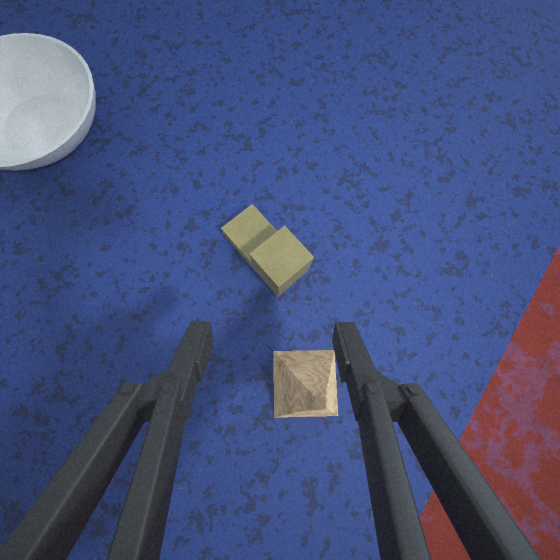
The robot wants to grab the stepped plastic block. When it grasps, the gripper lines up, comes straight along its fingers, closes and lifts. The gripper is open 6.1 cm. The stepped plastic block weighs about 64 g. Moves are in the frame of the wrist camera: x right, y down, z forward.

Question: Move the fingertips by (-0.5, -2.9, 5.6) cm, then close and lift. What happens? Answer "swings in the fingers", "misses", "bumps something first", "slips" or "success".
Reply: slips
